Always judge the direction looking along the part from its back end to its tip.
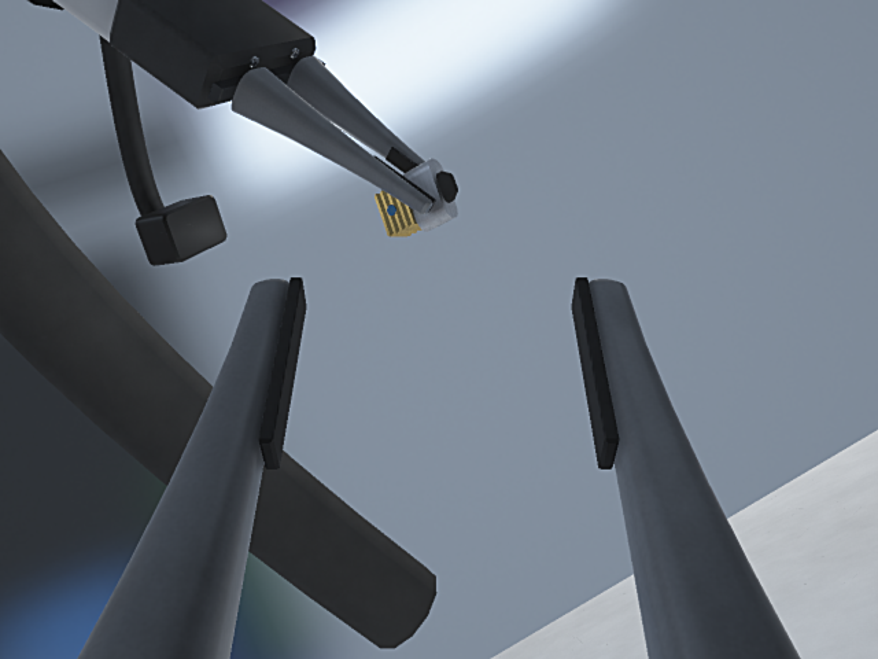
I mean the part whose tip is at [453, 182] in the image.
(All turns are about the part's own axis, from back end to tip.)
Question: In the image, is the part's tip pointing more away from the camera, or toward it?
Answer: toward
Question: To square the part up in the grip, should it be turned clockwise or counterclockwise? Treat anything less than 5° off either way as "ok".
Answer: clockwise
